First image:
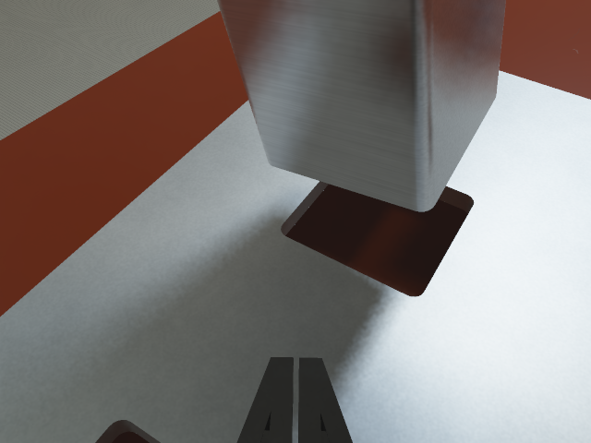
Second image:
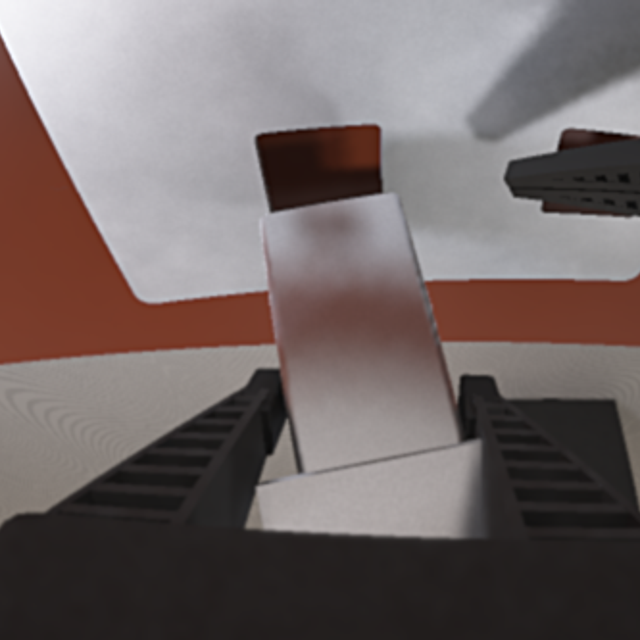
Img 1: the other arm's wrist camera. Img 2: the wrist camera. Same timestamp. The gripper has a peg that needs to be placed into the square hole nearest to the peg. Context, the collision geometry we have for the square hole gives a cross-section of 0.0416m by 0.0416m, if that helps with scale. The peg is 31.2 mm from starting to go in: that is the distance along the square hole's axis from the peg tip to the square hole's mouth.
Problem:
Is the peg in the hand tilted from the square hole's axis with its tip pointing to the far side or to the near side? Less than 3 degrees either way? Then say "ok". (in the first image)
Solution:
Far side

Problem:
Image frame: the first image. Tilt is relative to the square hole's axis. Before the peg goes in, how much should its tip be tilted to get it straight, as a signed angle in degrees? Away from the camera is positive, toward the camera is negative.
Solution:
-5°

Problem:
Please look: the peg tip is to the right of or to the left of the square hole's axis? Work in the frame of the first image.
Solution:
Left

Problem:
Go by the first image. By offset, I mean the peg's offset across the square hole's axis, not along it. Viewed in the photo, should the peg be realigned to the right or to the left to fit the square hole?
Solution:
Right

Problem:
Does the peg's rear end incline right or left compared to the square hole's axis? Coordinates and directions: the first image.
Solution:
Left

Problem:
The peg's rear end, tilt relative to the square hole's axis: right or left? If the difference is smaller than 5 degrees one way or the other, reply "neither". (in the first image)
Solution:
Left

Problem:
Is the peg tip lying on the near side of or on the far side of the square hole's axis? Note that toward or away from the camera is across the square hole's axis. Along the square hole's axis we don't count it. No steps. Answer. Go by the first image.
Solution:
Near side

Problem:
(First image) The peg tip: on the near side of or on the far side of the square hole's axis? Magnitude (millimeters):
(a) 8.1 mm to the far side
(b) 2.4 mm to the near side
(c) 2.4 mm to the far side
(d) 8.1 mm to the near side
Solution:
b
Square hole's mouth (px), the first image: [379, 214]
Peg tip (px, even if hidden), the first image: [381, 129]
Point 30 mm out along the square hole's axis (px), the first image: [395, 129]
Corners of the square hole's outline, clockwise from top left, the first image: [349, 146], [477, 198], [418, 301], [276, 231]
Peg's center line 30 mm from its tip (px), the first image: [370, 14]
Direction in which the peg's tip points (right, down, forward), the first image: [0.19, 0.63, 0.76]
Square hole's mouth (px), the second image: [322, 175]
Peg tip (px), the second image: [333, 241]
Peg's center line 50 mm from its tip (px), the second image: [363, 385]
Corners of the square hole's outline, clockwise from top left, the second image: [252, 133], [382, 123], [383, 214], [271, 222]
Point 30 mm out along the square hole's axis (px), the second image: [322, 234]
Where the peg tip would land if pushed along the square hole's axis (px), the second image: [332, 179]
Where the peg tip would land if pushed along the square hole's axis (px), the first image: [367, 218]

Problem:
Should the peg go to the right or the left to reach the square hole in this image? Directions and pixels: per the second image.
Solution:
The left

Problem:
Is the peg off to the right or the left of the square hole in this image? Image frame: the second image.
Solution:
The right
